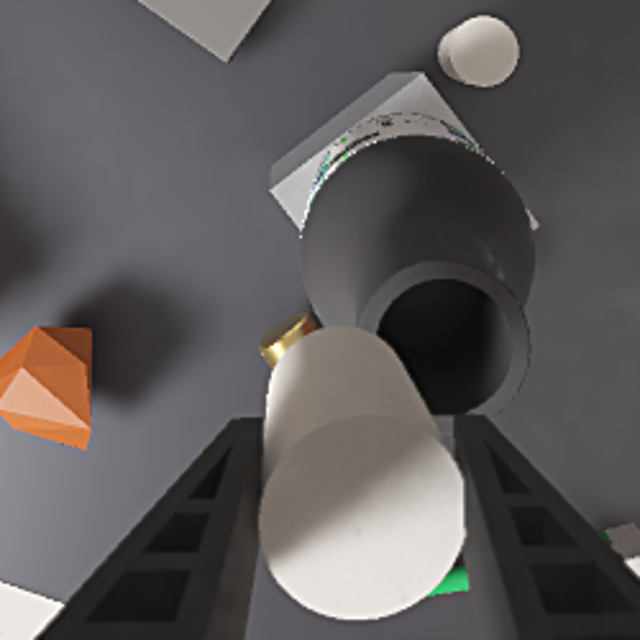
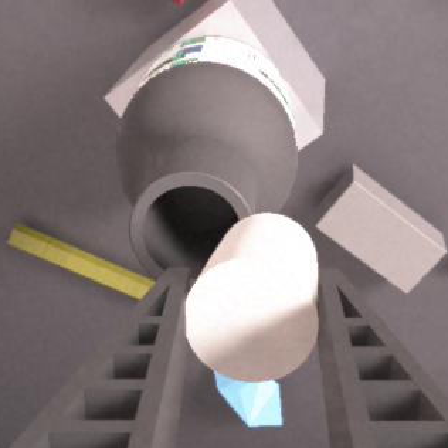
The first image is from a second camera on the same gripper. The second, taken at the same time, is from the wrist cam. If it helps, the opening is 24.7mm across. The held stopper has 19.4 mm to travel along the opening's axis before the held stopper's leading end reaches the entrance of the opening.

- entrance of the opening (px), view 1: (443, 347)
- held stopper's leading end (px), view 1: (338, 394)
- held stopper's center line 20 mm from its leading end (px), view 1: (351, 455)
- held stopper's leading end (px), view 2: (267, 260)
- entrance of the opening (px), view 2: (192, 233)
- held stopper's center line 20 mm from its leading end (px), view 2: (259, 292)
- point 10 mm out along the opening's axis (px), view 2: (189, 248)
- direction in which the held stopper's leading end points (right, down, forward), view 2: [0.07, -0.41, 0.91]
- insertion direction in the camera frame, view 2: [-0.04, -0.46, 0.89]
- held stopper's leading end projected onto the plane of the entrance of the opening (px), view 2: (266, 231)
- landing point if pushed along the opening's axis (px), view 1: (339, 353)
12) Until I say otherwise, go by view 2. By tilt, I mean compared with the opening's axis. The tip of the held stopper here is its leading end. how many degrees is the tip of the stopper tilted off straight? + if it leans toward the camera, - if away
-2°
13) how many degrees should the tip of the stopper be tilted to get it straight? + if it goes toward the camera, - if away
+2°
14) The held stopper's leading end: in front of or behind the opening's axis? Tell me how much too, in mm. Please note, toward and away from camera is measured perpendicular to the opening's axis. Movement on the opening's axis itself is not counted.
in front, 2.3 mm
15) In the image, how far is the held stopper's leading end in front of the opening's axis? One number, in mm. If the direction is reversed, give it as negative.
2.3
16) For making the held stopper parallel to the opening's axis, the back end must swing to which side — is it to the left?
no
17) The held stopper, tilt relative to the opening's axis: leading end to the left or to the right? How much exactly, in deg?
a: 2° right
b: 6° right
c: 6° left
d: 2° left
b
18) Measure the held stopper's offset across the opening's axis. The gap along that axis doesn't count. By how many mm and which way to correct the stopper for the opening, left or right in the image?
18.4 mm left
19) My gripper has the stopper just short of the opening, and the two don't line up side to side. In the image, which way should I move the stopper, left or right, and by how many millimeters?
Left, 18.4 mm
